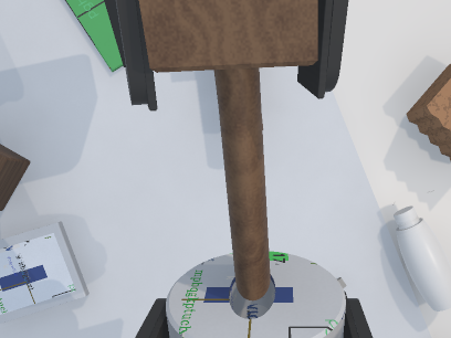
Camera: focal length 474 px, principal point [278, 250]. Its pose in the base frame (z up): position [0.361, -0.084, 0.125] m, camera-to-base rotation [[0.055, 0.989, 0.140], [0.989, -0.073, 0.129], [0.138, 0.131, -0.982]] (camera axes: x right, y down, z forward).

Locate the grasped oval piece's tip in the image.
[252, 276]
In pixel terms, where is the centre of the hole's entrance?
[252, 290]
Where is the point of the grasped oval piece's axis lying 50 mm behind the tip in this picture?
[239, 102]
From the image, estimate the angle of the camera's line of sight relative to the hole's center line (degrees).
56 degrees
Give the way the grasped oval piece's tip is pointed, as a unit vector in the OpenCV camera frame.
[0.04, 0.86, 0.50]
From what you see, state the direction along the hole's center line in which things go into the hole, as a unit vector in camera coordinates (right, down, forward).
[0.00, 0.87, 0.49]
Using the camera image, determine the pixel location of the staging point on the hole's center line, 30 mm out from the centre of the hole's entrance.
[249, 194]
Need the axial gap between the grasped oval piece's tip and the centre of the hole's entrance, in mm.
2.9 mm
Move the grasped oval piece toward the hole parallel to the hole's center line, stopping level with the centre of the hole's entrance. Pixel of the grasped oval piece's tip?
[253, 285]
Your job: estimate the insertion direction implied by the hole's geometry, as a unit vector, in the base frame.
[0.93, 0.00, -0.37]
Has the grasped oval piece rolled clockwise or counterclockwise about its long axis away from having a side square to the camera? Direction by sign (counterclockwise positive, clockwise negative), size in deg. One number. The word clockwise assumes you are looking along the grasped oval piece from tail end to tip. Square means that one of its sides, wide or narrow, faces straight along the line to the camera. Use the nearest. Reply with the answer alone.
-2
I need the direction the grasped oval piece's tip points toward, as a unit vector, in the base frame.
[0.93, 0.04, -0.38]
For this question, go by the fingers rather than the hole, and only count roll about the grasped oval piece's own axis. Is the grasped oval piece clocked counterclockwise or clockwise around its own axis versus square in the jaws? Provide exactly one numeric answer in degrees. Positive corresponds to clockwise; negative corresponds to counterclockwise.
15
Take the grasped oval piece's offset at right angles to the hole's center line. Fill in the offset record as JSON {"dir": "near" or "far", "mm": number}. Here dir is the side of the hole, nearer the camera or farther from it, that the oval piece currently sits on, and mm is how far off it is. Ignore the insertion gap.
{"dir": "far", "mm": 2.7}
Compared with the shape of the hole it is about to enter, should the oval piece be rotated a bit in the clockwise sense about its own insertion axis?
Yes
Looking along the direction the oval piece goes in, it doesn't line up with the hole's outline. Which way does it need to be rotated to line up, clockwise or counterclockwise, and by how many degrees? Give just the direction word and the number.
clockwise 3
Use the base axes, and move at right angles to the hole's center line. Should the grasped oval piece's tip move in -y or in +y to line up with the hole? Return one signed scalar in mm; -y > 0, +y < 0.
0.5
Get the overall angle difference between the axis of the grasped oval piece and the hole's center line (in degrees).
2 degrees
